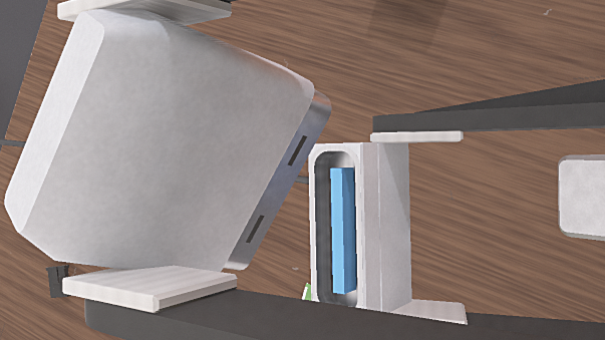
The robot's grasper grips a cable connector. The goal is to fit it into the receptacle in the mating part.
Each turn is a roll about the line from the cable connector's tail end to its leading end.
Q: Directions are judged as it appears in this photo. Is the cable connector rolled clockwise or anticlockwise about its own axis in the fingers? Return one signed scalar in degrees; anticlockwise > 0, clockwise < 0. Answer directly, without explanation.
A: -28
